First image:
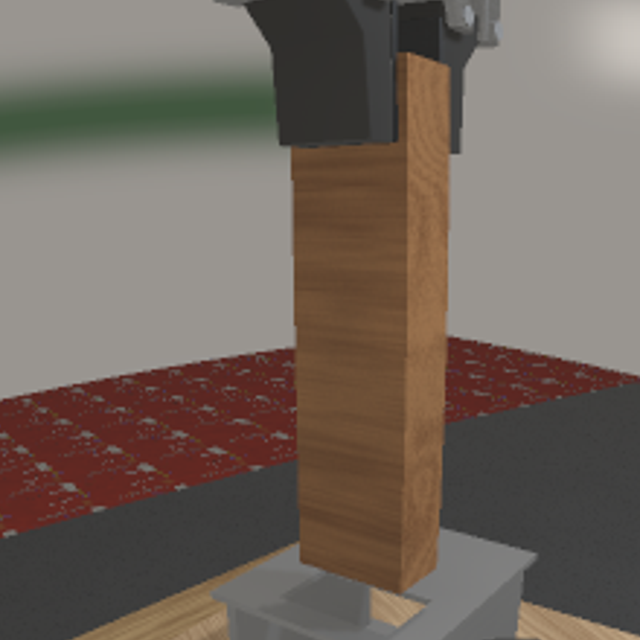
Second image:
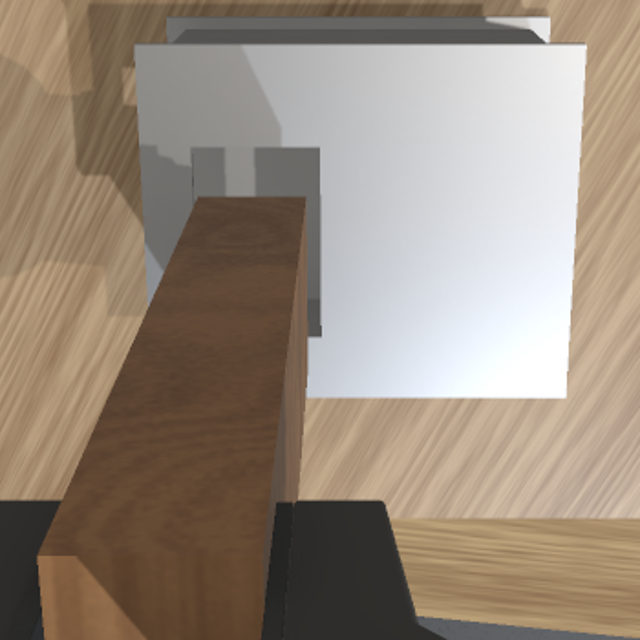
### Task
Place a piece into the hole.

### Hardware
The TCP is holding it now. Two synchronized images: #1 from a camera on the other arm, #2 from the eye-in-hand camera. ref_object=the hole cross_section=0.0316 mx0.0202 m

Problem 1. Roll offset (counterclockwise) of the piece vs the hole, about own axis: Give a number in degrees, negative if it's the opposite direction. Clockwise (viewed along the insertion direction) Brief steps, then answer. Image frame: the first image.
Across its leading end, its midline runs from (321, 550) to (419, 580)
Matched to the hole, that would run from (321, 550) to (419, 580)
So it's rolled about 0°
Answer: 0

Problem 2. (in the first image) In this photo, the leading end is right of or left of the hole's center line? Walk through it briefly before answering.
Leading end at (368, 565), hole at (355, 599)
Gap along the axis ≈ 10.1 mm
Pushed straight in, it lands at (367, 603)
Its miss has a component of 12.4 px right
Scale that way ≈ 4.14 px/mm
Offset = 12.4 / 4.14 = 3.0 mm
Answer: Right

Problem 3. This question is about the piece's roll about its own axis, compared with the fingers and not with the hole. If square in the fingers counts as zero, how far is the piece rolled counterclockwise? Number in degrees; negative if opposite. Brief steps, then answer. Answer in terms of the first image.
Across its leading end, its midline runs from (321, 550) to (419, 580)
Square in the fingers, that would run from (321, 550) to (419, 580)
So it's rolled about 0°
Answer: 0

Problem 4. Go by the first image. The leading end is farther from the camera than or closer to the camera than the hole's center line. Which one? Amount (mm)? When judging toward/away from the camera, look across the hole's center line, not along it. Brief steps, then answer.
The first image: leading end at (368, 565), hole at (355, 599)
The second image: leading end at (254, 284), hole at (257, 244)
Let g be the gap along the axis, d the offset away from the first image's camera, and s the offset to the right in the first image
s ≈ 3.0 mm
In the first image it looks 7.9 mm out along the axis: 0.88 g + 0.48 d = 7.9
In the second image it looks 6.1 mm out along the axis: 0.27 g - 0.72 d + 0.64 s = 6.1
Solving: g = 10.1 mm, d = -2.0 mm
Answer: 2.0 mm closer

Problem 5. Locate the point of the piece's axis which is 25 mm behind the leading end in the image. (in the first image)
(369, 464)

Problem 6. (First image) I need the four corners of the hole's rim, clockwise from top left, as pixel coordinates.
(278, 596), (327, 567), (432, 600), (387, 636)

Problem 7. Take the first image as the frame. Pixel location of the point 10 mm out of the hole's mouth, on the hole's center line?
(355, 561)

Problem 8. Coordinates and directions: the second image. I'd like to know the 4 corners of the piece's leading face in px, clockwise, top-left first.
(197, 196), (306, 196), (308, 369), (204, 369)

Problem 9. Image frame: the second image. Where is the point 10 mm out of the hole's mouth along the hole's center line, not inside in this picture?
(253, 262)

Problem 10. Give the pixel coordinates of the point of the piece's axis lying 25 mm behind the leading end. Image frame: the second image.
(242, 338)

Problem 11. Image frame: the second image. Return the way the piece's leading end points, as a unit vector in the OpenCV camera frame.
[0.00, -0.34, 0.94]

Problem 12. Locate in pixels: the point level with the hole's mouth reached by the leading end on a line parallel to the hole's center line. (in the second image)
(258, 266)
